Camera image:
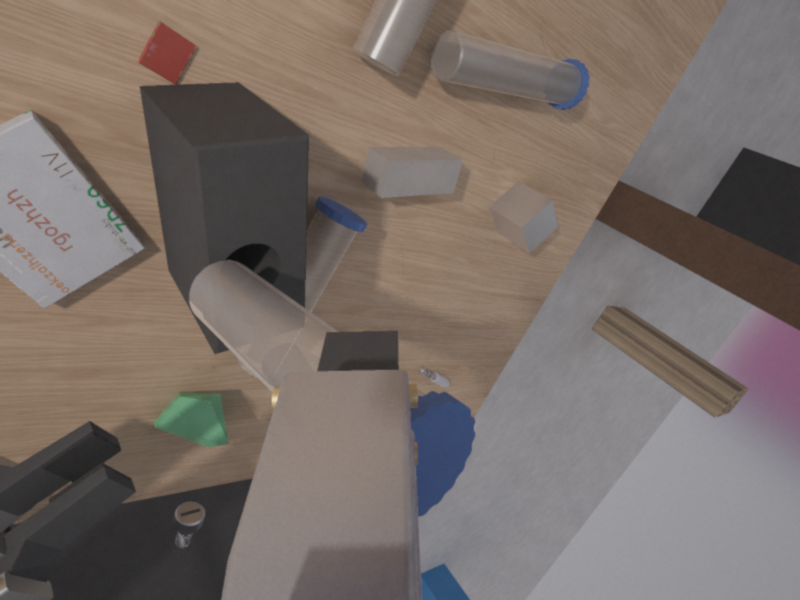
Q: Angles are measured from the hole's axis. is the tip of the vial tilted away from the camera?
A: yes
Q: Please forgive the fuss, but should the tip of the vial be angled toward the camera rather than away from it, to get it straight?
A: Yes
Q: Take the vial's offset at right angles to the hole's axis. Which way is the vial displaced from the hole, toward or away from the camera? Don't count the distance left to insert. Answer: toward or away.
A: toward
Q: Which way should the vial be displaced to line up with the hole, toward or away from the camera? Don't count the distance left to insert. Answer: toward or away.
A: away
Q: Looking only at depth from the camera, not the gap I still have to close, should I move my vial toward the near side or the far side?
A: Toward the far side.
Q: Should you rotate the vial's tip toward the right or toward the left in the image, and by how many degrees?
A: Toward the right, 9°
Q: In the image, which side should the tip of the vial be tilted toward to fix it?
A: Right
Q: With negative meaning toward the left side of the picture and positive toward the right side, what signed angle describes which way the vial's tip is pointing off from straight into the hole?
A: -9°
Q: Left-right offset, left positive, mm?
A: 15.1 mm
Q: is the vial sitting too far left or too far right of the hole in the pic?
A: too far left
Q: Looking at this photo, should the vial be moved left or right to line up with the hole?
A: It should be moved right.
